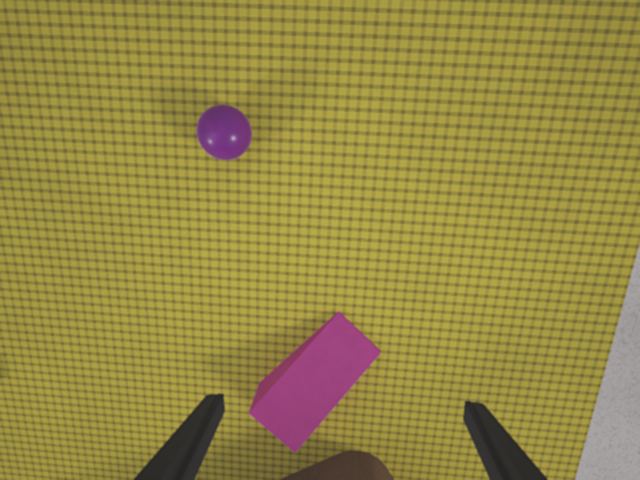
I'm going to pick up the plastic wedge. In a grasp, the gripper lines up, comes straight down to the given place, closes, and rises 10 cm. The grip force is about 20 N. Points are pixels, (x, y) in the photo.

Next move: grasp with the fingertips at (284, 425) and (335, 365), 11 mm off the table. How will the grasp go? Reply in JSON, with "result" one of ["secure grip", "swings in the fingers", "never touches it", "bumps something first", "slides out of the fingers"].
{"result": "bumps something first"}
